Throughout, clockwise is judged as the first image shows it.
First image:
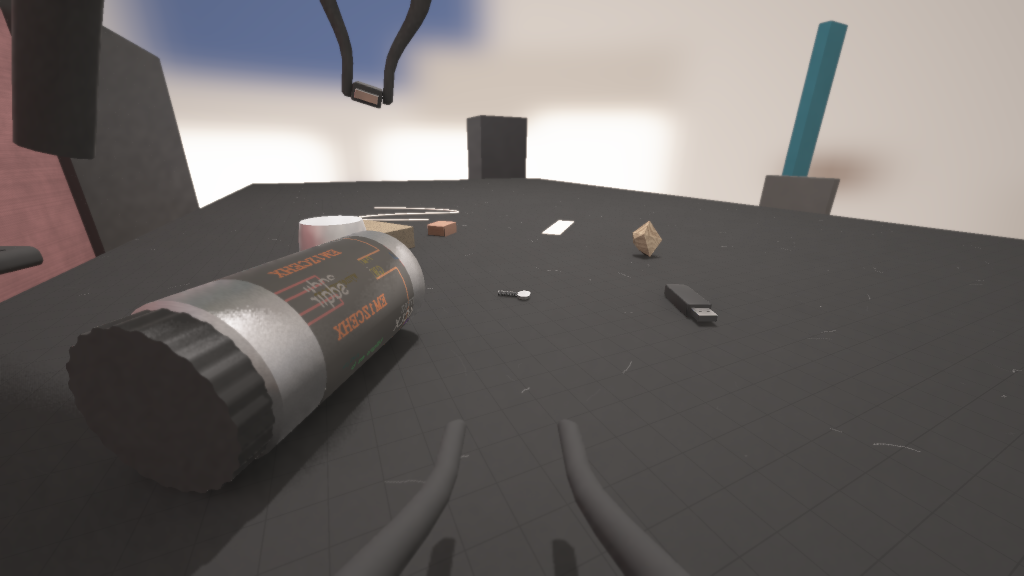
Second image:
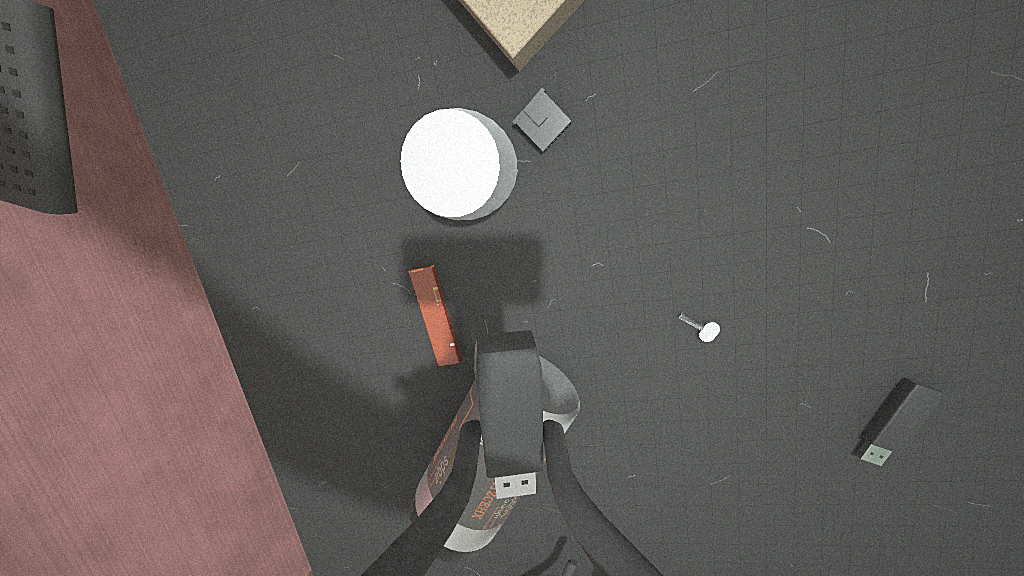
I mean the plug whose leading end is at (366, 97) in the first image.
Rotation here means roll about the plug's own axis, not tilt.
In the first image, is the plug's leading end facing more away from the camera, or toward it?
toward

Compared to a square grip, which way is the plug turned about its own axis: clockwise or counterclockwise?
clockwise
